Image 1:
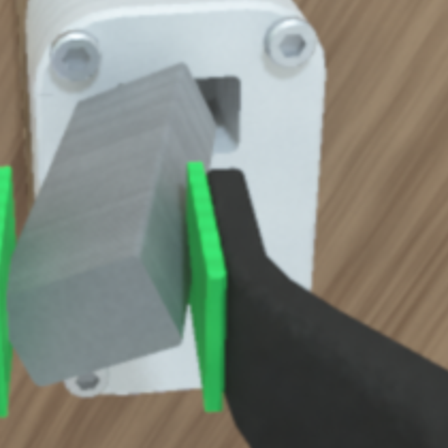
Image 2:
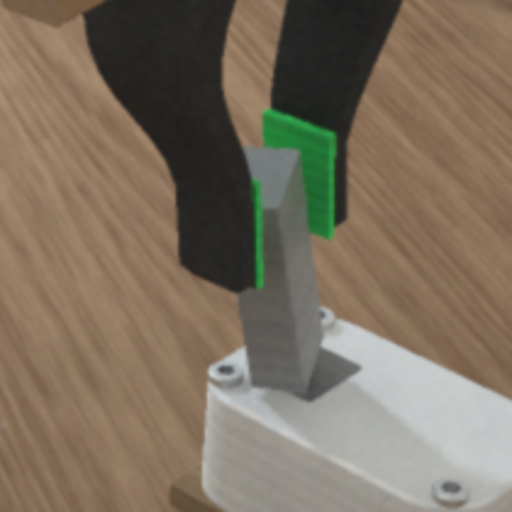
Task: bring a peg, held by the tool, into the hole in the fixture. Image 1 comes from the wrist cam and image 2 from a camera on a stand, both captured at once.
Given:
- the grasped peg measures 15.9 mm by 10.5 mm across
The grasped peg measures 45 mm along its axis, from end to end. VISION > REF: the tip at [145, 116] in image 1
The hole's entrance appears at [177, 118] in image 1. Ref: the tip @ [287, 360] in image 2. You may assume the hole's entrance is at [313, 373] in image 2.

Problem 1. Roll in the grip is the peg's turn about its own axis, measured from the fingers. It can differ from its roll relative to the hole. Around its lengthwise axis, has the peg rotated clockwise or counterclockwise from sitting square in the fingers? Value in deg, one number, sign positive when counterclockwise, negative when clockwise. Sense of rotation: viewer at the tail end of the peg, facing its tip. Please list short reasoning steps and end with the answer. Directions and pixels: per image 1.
Across its tip, its midline runs from [91, 136] to [202, 95]
Square in the fingers, that would run from [85, 113] to [207, 119]
So it's rolled about 25° counterclockwise
Answer: +25
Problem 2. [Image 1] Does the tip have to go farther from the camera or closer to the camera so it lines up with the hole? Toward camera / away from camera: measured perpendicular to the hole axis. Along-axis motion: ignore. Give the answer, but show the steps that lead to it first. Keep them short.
Image 1: tip at [145, 116], hole at [177, 118]
Image 2: tip at [287, 360], hole at [313, 373]
Let g be the gap along the axis, d the offset away from image 1's camera, and s the offset to the right in image 1
s ≈ -3.9 mm
In image 1 it looks -1.7 mm out along the axis: 0.48 g + 0.88 d + 0.02 s = -1.7
In image 2 it looks 1.9 mm out along the axis: 0.83 g - 0.17 d + 0.53 s = 1.9
Solving: g = 4.0 mm, d = -4.0 mm
Answer: farther
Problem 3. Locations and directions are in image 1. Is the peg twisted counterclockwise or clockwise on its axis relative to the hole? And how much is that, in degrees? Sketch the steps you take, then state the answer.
Across its tip, its midline runs from [91, 136] to [202, 95]
Matched to the hole, that would run from [85, 113] to [207, 119]
So it's rolled about 25° counterclockwise
Answer: 25 degrees counterclockwise
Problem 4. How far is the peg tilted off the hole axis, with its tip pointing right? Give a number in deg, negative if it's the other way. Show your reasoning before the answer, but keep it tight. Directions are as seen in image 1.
Tip at [145, 116]
30 mm back along its center line: [110, 238]
If it were straight, that would be at [185, 242]
The difference has a component of 69.8 px left
At about 9.44 px/mm, that's 69.8 / 9.44 = 7.4 mm
Its tail end leans asin(7.4 / 30) = 14° that way, so its tip points right
Answer: +14
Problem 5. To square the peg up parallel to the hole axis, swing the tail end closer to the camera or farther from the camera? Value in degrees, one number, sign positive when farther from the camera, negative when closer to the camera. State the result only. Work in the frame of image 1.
+6
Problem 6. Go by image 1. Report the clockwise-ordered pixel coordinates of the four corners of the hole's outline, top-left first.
[113, 83], [241, 75], [239, 152], [115, 161]
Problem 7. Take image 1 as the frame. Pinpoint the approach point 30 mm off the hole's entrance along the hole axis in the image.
[223, 240]
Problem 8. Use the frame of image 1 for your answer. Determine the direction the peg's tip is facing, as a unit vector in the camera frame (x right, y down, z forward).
[0.17, -0.41, 0.90]
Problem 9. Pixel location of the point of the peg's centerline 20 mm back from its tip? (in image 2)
[276, 283]
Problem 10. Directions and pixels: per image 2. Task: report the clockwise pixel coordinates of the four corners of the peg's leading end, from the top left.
[271, 329], [324, 333], [304, 393], [250, 387]
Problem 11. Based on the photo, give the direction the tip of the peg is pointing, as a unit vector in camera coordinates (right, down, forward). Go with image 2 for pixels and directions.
[0.21, 0.69, 0.69]
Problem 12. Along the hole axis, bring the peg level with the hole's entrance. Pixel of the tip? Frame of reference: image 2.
[286, 377]
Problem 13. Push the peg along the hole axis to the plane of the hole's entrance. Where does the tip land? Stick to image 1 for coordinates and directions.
[141, 103]
